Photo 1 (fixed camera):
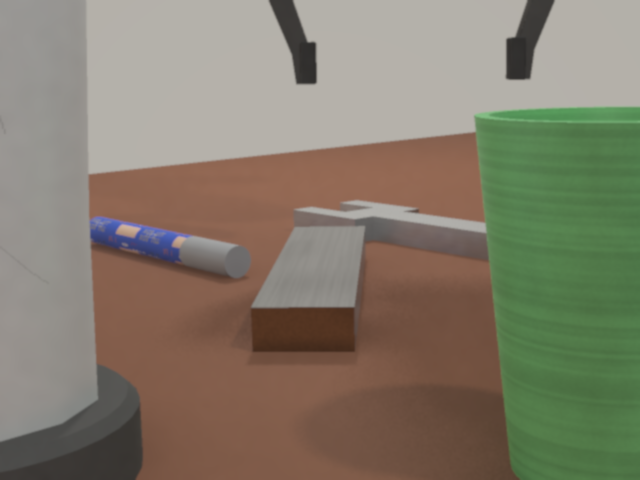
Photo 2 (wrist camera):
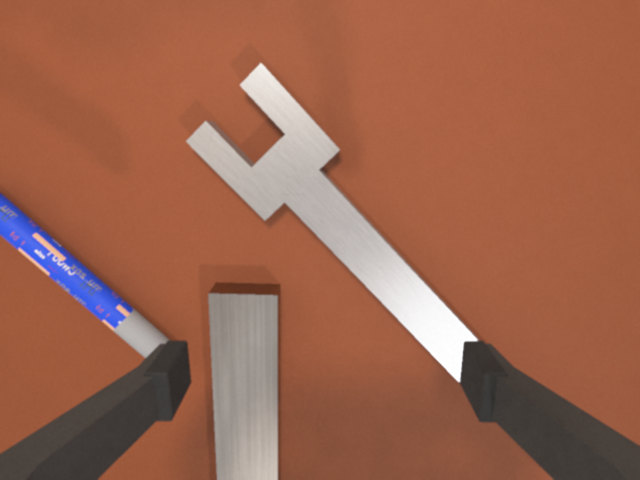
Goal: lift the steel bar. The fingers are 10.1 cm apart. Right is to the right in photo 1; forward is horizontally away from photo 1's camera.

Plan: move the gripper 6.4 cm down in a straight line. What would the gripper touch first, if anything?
Nothing
